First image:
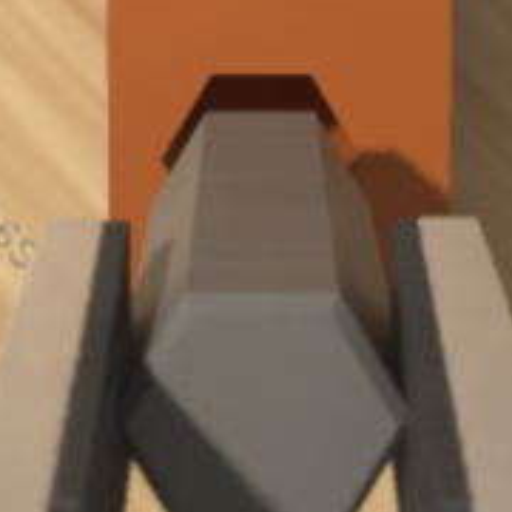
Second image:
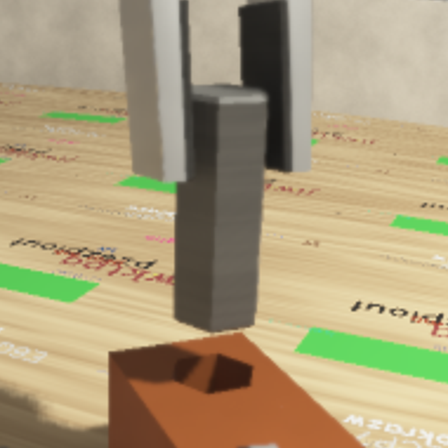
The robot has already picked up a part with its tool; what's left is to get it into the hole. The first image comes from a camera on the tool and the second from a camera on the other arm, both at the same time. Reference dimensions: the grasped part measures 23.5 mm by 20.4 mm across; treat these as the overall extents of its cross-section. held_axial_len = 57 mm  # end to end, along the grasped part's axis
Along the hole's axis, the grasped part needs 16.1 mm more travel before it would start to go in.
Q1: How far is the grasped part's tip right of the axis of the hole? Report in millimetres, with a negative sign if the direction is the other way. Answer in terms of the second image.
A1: 0
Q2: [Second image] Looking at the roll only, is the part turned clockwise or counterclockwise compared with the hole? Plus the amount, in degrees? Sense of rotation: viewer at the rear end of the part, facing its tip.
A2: 0 degrees
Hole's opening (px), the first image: (261, 159)
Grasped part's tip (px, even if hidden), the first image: (260, 201)
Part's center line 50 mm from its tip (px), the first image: (261, 387)
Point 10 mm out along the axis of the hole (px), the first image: (261, 184)
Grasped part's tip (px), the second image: (215, 316)
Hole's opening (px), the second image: (212, 372)
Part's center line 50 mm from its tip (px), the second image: (222, 121)
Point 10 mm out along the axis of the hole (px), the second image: (214, 338)
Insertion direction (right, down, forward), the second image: [0.00, 0.93, 0.35]
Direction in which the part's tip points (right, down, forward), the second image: [0.00, 0.93, 0.36]
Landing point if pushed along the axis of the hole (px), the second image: (213, 372)
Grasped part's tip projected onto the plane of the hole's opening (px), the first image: (260, 159)
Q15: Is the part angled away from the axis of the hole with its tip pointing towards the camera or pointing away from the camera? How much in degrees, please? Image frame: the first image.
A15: 0 degrees
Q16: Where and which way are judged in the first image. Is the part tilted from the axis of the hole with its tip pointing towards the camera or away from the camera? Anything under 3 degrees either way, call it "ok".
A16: ok
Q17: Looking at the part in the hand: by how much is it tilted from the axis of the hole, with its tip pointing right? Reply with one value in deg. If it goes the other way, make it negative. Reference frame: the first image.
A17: 0
